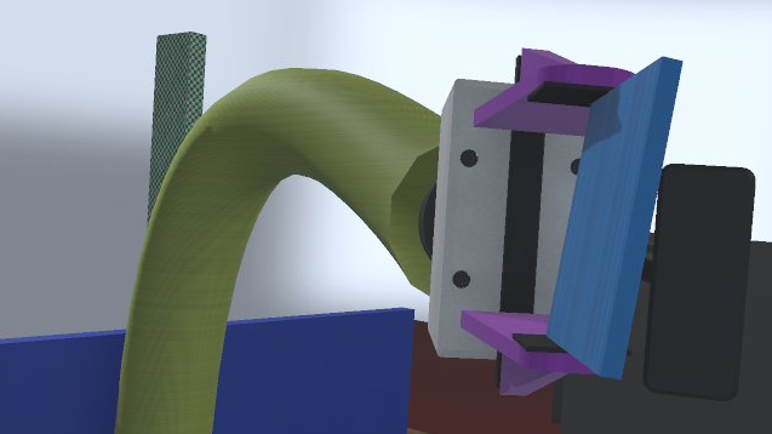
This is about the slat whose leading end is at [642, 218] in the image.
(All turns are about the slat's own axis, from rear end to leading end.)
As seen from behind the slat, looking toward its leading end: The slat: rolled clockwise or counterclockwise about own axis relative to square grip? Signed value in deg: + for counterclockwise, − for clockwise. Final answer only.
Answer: 7.5

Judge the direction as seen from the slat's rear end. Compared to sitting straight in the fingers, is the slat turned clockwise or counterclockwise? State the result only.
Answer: Counterclockwise
